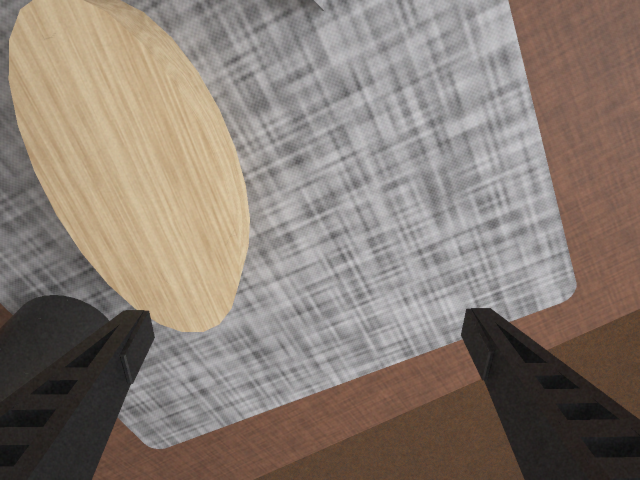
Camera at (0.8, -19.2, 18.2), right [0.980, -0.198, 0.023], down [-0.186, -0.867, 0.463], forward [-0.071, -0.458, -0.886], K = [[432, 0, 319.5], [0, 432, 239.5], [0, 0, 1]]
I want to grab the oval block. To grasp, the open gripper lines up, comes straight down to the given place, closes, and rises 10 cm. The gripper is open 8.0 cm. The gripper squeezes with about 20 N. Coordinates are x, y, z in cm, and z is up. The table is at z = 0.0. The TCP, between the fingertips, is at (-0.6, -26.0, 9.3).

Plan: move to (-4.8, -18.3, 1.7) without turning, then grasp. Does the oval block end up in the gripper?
No
